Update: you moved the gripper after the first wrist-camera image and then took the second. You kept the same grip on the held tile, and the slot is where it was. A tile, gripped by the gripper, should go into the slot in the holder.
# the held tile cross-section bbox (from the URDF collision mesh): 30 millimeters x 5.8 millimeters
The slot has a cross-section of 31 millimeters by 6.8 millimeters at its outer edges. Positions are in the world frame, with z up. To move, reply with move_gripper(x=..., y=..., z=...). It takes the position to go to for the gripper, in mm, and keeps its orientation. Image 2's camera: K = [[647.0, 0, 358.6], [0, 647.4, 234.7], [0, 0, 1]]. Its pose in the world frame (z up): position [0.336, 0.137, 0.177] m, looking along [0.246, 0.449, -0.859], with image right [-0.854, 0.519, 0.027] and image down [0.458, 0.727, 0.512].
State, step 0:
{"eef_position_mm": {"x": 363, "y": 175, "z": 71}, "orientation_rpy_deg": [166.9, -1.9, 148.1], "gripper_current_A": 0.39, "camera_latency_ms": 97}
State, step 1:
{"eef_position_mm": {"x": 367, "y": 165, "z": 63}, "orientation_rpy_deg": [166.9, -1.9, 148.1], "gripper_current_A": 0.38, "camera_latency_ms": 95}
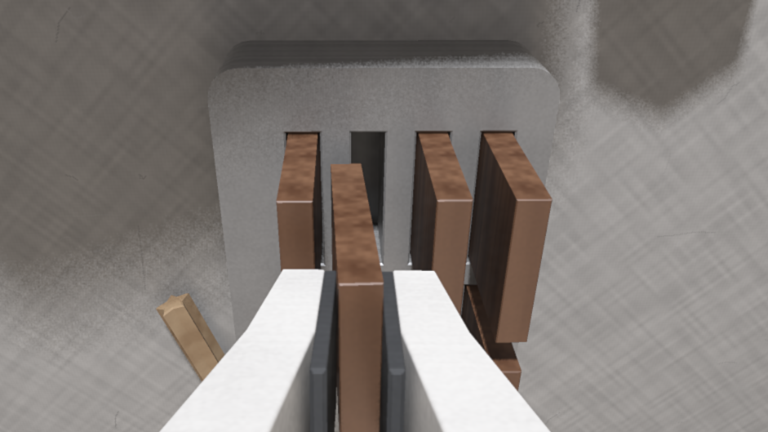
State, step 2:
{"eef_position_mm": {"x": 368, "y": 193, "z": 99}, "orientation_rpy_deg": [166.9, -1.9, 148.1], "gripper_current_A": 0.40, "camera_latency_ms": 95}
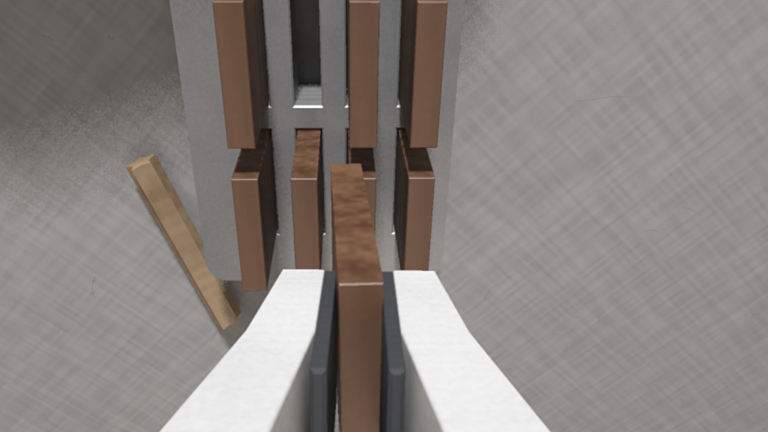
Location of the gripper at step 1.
{"x": 367, "y": 165, "z": 63}
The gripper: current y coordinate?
193
